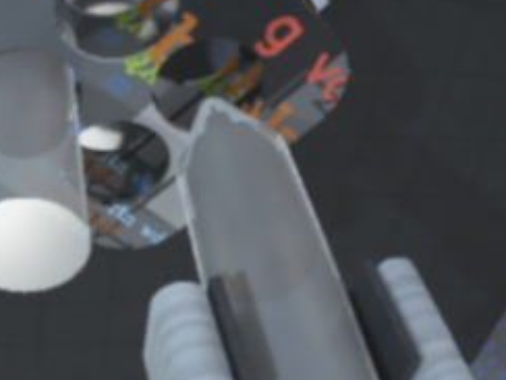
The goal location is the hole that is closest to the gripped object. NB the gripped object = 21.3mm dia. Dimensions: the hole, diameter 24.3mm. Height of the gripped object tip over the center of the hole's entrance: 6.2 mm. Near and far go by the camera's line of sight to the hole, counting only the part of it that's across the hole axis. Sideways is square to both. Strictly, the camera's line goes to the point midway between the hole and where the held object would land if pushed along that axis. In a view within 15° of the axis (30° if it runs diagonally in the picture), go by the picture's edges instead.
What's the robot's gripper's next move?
It's lined up and straight, so slide it straight in.
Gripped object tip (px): [212, 108]
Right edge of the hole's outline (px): [262, 69]
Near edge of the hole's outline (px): [192, 41]
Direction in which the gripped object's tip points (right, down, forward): [-0.04, -0.64, 0.77]
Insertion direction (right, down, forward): [-0.03, -0.64, 0.77]
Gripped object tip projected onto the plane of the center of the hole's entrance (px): [207, 91]
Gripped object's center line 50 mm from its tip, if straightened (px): [272, 292]
